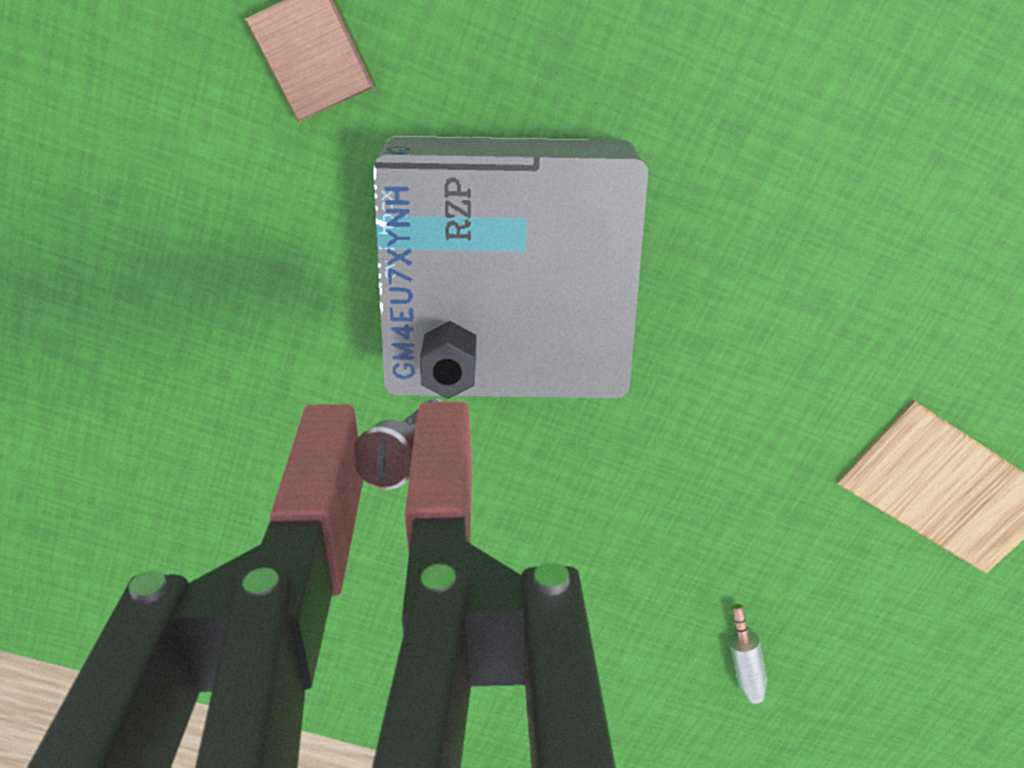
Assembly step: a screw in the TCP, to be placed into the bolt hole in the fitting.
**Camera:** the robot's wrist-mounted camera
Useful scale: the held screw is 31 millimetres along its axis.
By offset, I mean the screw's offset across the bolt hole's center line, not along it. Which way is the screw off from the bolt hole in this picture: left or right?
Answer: left
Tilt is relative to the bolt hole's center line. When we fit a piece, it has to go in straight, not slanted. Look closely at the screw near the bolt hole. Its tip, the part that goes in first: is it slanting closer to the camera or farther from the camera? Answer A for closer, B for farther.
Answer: B
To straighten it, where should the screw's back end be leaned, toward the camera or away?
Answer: It should be leaned away from the camera.
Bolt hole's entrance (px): (447, 372)
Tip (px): (436, 412)
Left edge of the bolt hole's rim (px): (432, 370)
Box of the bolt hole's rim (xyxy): [432, 358, 462, 385]
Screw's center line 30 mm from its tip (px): (383, 458)
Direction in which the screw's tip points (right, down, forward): [0.23, -0.24, 0.94]
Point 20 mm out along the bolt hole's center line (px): (441, 414)
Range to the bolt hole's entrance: 20.2 cm
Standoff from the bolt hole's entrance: 18.7 mm
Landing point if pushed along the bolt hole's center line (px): (442, 372)
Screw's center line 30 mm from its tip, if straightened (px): (425, 493)
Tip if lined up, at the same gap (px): (442, 411)
